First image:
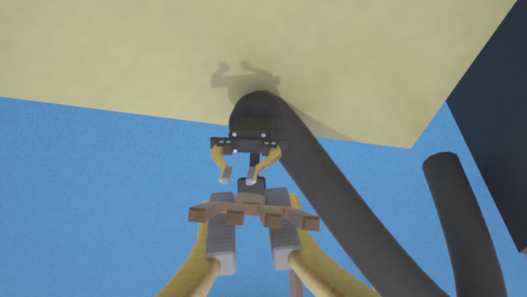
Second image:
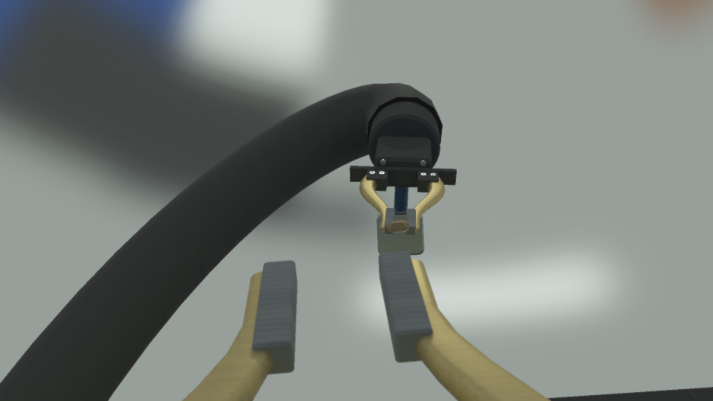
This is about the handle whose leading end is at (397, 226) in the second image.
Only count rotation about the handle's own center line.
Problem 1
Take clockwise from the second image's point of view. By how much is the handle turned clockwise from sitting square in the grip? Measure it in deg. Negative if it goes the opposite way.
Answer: -9
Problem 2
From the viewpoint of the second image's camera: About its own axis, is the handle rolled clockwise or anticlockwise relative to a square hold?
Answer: Anticlockwise
